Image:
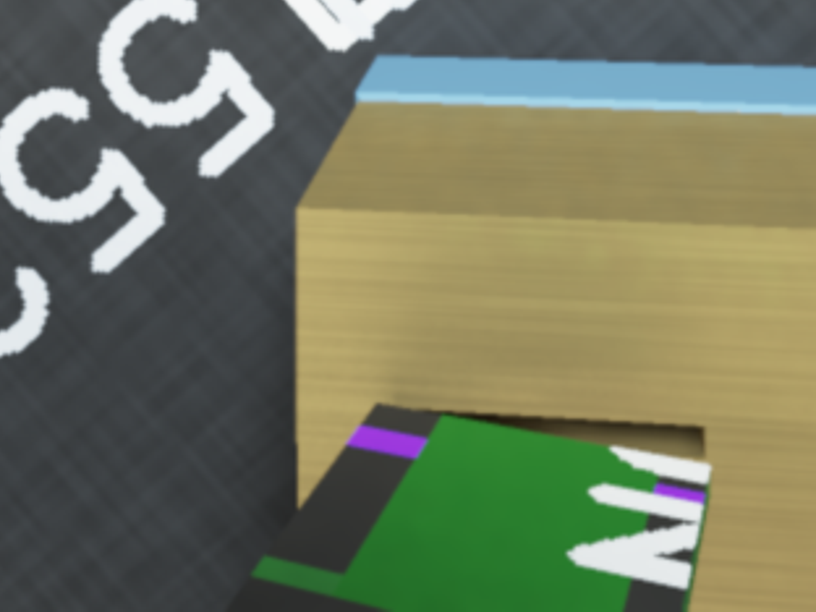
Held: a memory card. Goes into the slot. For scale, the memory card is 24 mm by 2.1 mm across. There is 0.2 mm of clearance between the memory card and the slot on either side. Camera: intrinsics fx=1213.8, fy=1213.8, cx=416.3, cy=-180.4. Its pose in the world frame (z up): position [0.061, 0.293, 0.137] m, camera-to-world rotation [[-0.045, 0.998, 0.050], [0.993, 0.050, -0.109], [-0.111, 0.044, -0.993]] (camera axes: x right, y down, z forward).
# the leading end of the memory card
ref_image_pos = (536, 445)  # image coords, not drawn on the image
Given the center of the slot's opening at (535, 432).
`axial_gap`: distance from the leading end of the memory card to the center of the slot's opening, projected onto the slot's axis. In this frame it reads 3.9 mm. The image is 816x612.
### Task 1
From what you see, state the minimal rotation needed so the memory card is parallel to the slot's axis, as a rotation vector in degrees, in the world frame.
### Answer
[-13, -1, 0]
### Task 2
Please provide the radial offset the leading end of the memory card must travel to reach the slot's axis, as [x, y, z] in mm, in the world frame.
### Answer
[1.2, 0.0, 0.0]
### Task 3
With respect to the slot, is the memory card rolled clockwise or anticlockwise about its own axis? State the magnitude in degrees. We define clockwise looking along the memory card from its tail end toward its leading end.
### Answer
0°
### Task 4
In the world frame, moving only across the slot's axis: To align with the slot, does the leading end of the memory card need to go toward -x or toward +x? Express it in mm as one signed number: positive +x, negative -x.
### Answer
1.2
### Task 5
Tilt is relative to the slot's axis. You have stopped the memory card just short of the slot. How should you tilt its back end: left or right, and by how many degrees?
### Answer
Right, 13°
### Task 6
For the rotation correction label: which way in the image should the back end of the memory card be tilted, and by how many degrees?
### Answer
Right, 13°
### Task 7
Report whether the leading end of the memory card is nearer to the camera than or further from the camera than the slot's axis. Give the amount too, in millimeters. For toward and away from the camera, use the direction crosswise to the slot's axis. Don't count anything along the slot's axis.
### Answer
1.2 mm nearer
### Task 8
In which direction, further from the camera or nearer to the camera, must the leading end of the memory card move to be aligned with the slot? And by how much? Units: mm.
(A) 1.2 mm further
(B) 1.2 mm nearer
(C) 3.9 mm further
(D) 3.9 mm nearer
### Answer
A
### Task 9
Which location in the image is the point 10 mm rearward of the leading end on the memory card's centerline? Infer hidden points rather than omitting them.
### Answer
(497, 530)
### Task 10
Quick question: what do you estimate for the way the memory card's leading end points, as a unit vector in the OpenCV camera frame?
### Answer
[0.33, -0.05, 0.94]
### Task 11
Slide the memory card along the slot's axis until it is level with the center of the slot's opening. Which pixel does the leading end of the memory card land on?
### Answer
(536, 416)
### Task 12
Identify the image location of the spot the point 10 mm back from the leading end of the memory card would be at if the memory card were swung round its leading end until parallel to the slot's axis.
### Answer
(533, 534)
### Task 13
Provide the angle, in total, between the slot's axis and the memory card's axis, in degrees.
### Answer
13
